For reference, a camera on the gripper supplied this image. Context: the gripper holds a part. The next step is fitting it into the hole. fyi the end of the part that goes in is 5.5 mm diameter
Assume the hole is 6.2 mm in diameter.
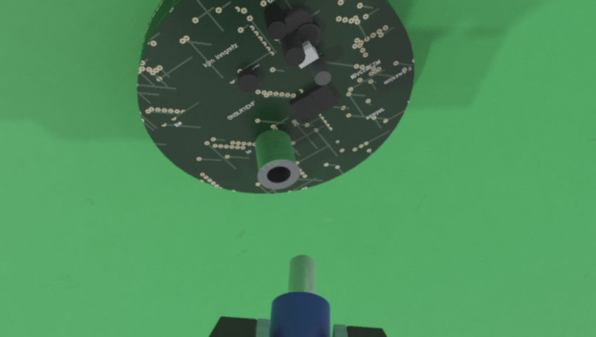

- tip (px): (302, 259)
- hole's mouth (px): (278, 174)
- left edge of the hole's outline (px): (266, 177)
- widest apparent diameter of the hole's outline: 24 px
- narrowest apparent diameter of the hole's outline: 16 px
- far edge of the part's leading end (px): (303, 264)
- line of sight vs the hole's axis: 47°
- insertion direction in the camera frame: [-0.16, -0.71, 0.68]
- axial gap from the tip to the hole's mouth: 27.2 mm
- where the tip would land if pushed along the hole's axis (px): (284, 169)
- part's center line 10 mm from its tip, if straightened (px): (311, 302)
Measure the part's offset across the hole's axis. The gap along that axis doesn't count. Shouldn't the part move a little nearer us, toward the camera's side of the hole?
No
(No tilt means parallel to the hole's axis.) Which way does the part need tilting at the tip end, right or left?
Left
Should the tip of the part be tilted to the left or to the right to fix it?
The tip should be tilted to the left.
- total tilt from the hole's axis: 12°
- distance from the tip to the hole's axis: 2.3 mm
